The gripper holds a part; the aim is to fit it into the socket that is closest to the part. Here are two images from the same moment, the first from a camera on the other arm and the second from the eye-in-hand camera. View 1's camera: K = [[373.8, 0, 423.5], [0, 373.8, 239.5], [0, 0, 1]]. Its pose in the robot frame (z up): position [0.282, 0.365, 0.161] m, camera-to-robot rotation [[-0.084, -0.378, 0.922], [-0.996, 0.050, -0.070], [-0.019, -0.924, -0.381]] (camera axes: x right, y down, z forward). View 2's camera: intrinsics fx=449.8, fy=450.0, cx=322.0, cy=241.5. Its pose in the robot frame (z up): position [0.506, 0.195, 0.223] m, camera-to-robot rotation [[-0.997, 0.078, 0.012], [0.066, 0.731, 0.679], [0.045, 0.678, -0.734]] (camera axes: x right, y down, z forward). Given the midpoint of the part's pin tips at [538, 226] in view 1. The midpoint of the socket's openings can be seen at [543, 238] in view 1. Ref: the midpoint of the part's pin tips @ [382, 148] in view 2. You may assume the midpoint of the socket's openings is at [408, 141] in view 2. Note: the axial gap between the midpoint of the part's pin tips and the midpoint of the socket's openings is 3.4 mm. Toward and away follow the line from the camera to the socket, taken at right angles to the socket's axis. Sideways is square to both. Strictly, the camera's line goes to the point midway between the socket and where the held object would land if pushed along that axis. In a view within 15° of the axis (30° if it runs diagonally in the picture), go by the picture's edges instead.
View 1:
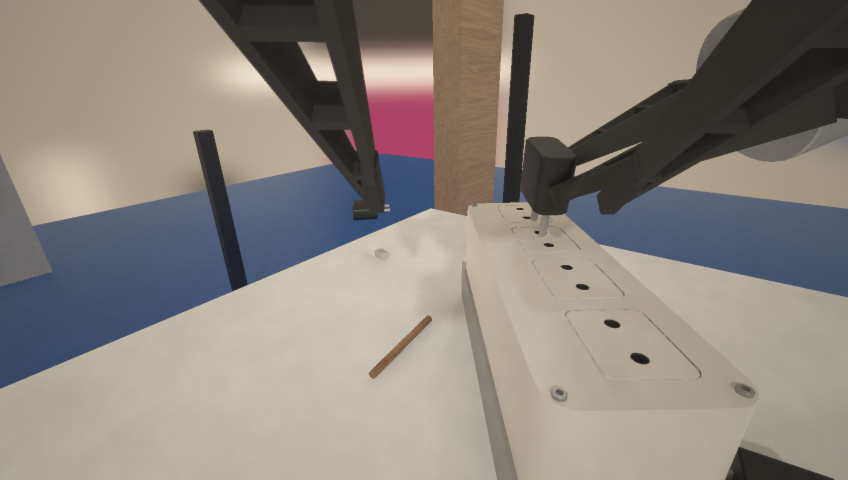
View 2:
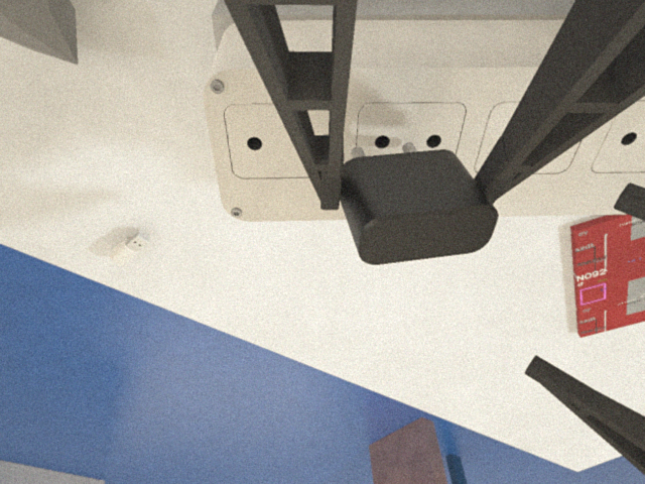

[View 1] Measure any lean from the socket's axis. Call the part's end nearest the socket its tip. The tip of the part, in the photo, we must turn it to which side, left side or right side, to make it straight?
right
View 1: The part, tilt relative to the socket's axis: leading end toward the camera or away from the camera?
Away
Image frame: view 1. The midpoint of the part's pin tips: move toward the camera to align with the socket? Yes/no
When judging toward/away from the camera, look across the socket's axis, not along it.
Yes
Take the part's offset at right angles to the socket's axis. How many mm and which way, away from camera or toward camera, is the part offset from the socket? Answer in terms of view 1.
9 mm away from the camera.
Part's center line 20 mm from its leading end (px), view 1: [542, 195]
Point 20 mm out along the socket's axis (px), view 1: [547, 205]
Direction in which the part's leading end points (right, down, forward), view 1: [0.02, 0.86, 0.50]
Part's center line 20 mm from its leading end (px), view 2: [399, 180]
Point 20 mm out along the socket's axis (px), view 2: [419, 172]
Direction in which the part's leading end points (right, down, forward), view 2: [-0.18, -0.67, 0.72]
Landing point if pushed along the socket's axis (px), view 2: [380, 143]
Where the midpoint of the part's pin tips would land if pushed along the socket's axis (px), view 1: [537, 232]
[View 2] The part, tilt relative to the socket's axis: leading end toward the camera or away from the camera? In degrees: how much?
3° toward
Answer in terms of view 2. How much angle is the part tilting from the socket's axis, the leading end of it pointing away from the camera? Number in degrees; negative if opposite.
-3
